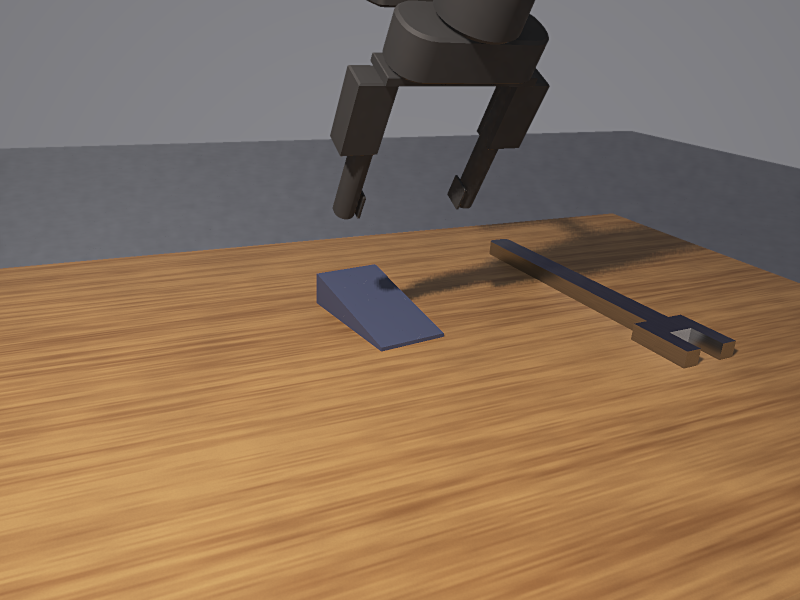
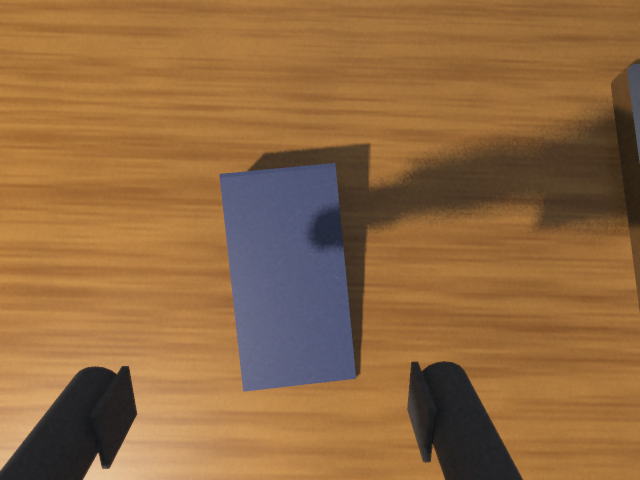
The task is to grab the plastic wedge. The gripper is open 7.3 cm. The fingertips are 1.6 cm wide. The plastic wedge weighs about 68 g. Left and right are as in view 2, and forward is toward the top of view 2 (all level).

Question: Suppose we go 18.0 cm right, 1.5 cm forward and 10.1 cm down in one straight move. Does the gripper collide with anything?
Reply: Yes
